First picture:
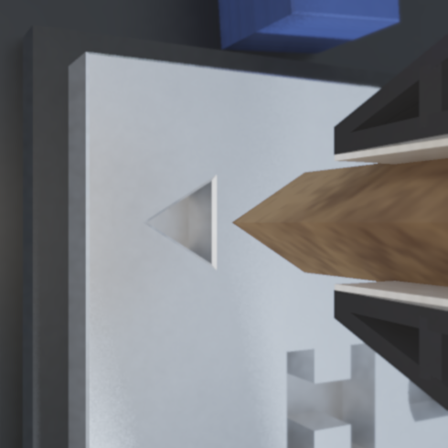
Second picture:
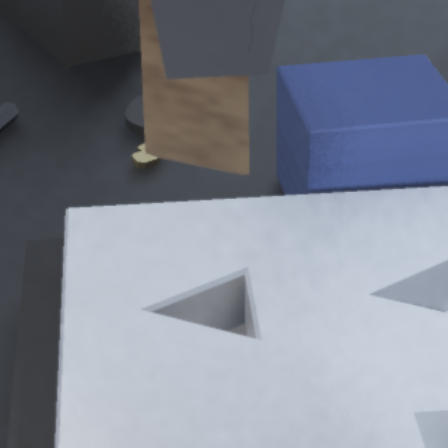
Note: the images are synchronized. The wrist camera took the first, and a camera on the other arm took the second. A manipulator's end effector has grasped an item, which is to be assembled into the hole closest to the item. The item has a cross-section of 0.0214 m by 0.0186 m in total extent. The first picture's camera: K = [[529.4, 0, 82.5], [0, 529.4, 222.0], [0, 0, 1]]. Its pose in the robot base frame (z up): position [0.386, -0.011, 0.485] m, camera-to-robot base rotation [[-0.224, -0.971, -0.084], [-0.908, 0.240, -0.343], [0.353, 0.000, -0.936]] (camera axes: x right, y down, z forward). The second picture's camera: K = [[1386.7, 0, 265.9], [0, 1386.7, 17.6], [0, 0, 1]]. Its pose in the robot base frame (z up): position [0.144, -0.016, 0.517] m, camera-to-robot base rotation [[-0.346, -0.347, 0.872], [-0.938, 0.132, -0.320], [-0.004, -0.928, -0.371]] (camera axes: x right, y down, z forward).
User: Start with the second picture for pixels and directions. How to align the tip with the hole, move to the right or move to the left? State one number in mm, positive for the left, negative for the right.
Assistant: -1

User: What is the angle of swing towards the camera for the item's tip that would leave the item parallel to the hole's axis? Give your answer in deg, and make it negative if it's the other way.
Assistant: 0.0
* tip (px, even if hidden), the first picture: (277,222)
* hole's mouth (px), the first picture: (192,222)
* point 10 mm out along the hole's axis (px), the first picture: (214,222)
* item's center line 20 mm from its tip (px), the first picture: (356,222)
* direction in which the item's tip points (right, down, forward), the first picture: [-0.35, 0.00, 0.94]
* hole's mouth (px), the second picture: (216,304)
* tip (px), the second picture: (211,154)
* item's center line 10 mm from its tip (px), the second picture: (210,107)
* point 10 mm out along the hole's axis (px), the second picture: (215,260)
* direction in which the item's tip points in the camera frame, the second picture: [0.01, 0.93, 0.37]
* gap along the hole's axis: 33 mm
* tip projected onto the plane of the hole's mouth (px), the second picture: (214,304)
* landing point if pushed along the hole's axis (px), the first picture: (191,222)
